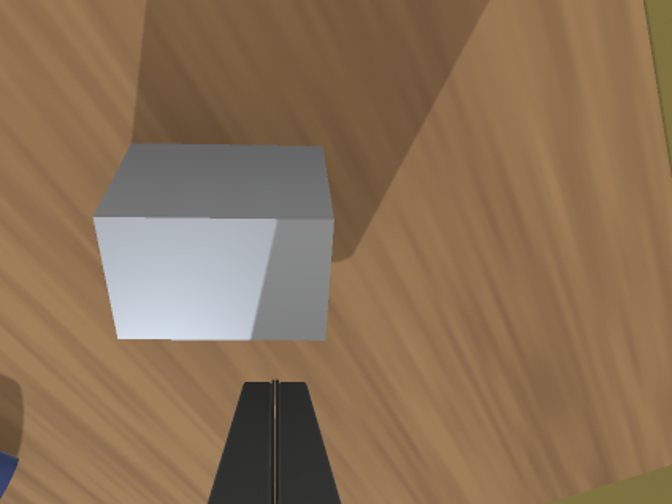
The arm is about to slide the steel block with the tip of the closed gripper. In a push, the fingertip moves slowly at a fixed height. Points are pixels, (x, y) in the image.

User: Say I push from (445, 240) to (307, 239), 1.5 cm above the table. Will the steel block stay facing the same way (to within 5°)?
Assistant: Yes
